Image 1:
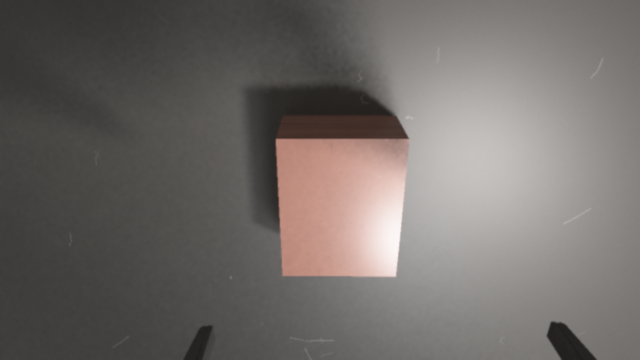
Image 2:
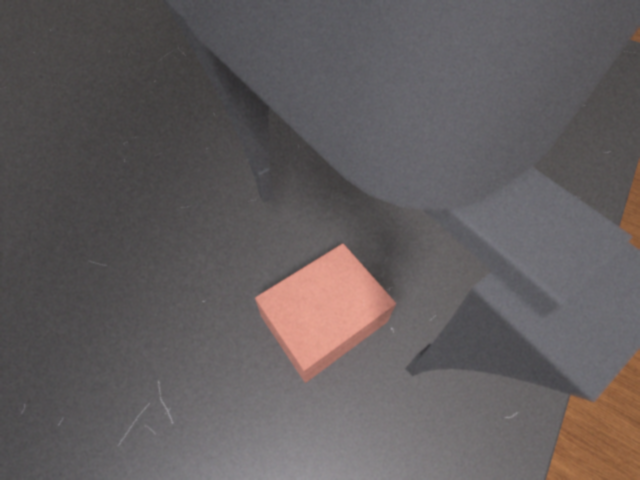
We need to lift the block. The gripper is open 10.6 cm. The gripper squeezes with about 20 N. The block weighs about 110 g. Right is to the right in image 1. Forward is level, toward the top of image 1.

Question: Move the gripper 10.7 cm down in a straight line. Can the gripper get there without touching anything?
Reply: No
